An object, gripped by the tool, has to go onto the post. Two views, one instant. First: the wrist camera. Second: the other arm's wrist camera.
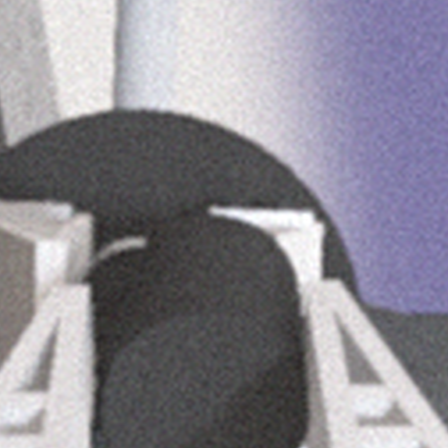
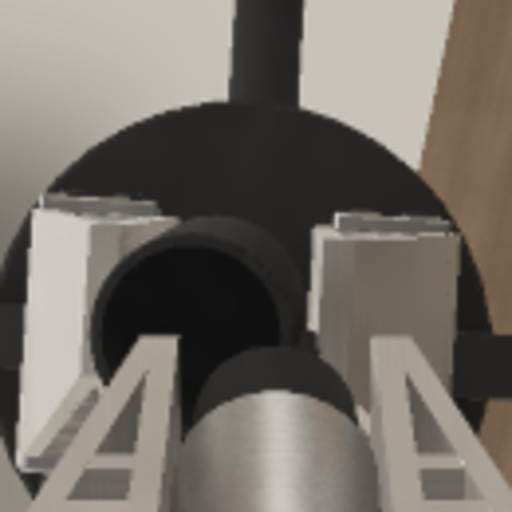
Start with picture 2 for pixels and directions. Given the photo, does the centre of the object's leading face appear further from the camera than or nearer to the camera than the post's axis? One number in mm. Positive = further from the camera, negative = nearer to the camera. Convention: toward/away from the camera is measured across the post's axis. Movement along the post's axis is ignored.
-0.5

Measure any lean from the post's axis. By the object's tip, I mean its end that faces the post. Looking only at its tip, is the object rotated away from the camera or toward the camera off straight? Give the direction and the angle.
Toward the camera, 20°

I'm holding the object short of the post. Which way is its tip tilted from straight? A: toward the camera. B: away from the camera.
A

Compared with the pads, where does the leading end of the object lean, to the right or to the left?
Left

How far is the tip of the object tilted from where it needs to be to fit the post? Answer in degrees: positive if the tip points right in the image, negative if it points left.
-3°
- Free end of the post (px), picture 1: x=138, y=305
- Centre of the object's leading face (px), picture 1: x=212, y=297
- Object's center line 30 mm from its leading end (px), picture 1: x=206, y=397
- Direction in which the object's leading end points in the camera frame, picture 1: [0.03, -0.29, 0.96]
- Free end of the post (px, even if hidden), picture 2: x=275, y=379
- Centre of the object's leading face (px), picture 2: x=190, y=335
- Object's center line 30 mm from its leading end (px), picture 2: x=213, y=307
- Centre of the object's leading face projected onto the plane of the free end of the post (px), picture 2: x=188, y=371
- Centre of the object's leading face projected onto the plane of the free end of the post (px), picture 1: x=209, y=299
